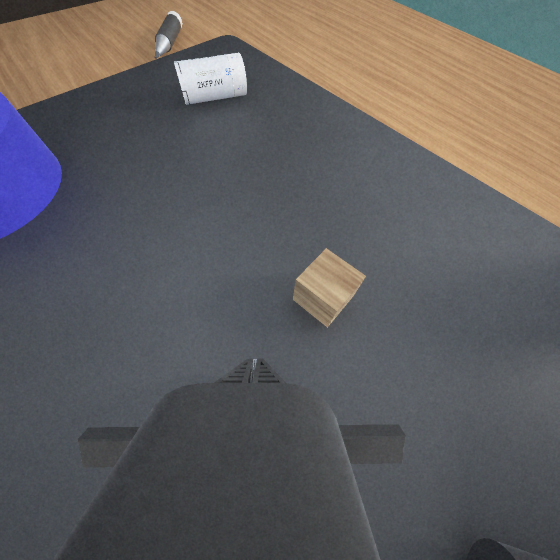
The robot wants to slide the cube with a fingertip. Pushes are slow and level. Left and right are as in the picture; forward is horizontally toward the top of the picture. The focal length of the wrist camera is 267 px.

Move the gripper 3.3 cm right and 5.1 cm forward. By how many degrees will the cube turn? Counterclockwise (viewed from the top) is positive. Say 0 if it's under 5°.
-24
